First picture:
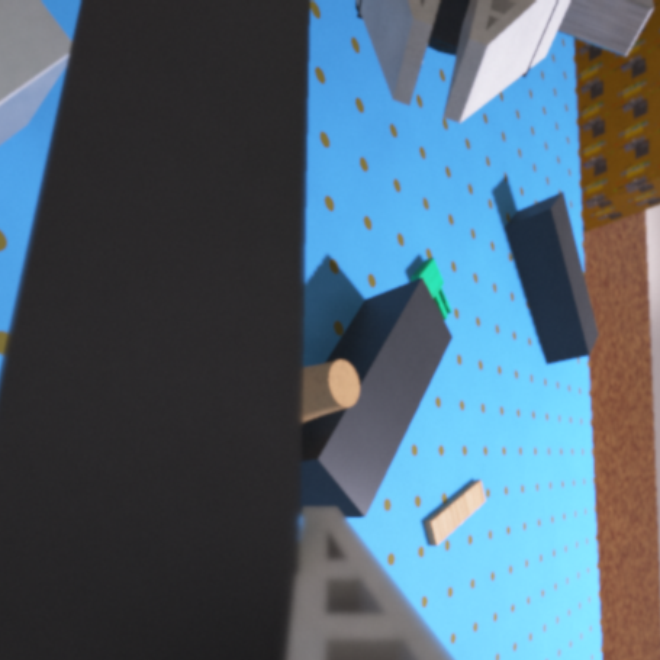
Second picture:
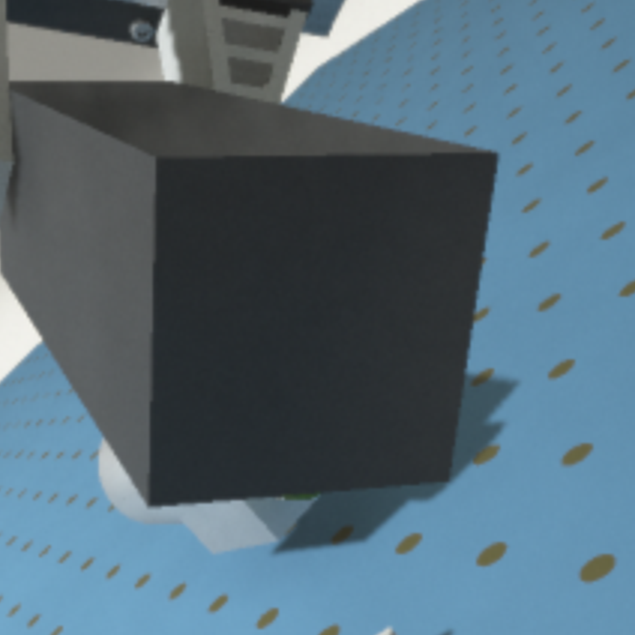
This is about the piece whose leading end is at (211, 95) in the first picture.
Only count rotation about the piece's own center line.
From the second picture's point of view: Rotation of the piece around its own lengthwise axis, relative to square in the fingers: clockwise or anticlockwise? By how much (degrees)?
8.1° anticlockwise

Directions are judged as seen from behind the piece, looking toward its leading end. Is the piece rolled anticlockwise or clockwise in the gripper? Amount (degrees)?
8.1° clockwise
